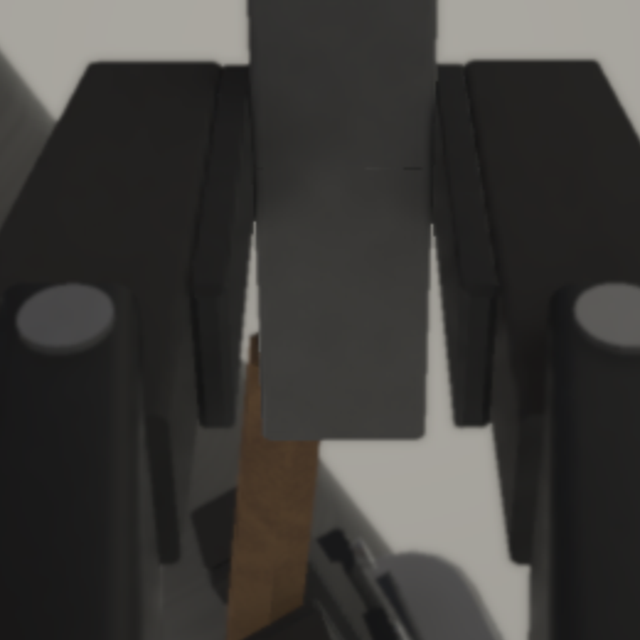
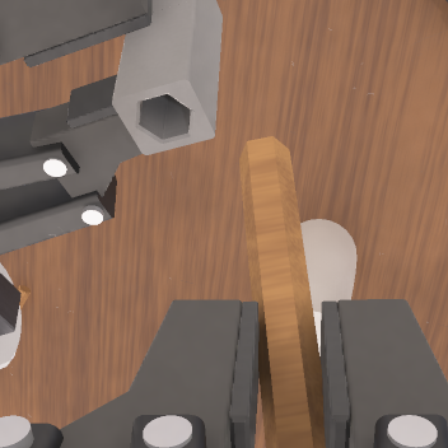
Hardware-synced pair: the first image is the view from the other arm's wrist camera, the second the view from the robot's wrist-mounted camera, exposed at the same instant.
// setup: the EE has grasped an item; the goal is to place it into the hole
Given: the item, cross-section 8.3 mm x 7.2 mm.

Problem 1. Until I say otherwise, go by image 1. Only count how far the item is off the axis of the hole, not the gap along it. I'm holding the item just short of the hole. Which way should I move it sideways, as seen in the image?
Right.

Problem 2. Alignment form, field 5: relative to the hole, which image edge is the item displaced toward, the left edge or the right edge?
Left edge
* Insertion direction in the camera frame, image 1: [-0.01, -0.90, -0.43]
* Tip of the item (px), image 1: (289, 344)
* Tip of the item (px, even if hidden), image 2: (263, 152)

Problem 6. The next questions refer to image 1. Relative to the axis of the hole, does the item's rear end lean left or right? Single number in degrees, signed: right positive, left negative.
-5

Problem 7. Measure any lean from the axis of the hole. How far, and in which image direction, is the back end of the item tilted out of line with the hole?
5° to the left
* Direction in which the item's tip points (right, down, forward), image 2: [-0.10, -0.85, 0.52]

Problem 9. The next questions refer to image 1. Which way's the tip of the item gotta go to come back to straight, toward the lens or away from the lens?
Away

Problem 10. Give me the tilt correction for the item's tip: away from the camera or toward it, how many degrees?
Away from the camera, 4°
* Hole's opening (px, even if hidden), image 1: (343, 381)
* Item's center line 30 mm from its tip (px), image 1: (267, 570)
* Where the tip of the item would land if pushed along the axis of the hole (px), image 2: (263, 119)

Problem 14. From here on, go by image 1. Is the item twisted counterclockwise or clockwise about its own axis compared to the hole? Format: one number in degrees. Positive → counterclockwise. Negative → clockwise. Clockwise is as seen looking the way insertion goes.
-7

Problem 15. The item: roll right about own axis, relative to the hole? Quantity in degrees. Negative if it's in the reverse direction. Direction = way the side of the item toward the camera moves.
7
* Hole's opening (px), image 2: (164, 119)
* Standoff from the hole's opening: 8.2 mm

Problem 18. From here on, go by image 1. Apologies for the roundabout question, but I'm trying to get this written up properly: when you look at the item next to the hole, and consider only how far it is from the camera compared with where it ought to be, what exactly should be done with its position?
Move it closer to the camera

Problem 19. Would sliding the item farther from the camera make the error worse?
Yes
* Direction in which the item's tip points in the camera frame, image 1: [0.09, -0.87, -0.48]
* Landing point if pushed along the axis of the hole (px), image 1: (287, 270)
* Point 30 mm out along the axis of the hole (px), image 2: (146, 255)
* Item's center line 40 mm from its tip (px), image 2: (290, 373)

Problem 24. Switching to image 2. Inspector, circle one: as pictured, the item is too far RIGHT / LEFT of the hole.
Right

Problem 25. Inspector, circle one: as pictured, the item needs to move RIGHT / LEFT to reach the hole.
Left

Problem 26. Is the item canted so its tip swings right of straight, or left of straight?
Left

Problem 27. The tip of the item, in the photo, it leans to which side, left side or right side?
left
